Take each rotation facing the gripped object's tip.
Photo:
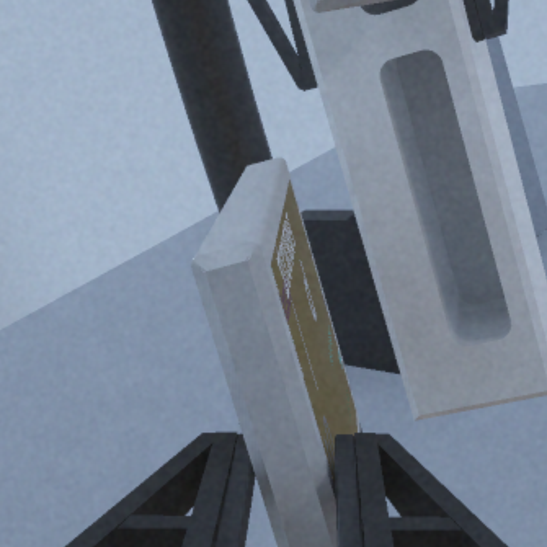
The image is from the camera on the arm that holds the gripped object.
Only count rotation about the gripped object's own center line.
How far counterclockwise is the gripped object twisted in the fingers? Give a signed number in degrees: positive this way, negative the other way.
-16
